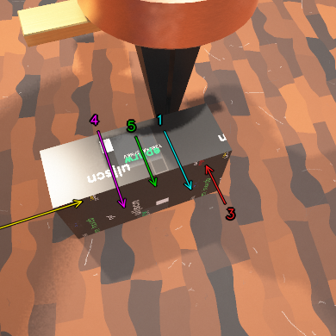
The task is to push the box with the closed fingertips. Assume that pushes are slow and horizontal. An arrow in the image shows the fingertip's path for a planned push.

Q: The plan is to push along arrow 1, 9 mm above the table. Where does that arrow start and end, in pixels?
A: From (164, 131) to (190, 188)

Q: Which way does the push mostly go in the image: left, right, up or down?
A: down

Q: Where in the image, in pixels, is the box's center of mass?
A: (139, 173)

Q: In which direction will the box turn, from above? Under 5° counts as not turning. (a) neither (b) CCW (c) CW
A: c
